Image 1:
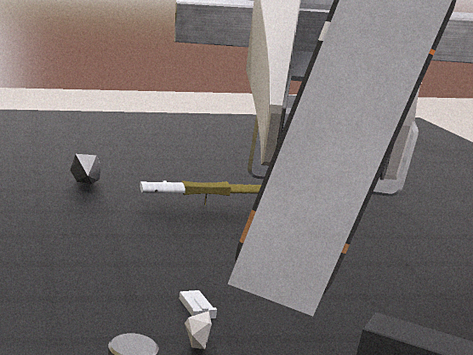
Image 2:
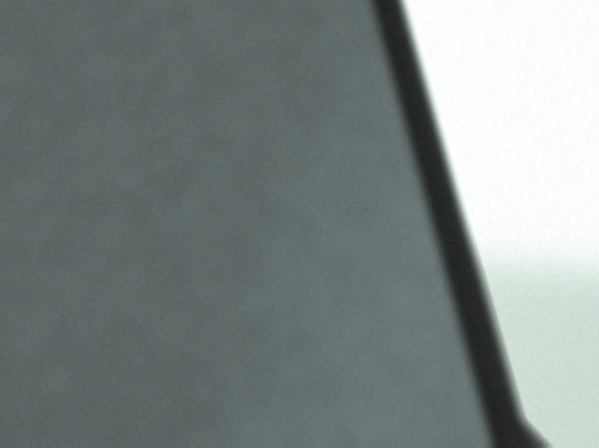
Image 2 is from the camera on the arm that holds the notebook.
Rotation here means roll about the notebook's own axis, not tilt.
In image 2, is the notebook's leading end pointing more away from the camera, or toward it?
away
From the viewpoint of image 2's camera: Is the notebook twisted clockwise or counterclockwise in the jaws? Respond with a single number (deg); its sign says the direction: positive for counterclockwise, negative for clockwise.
+12.5
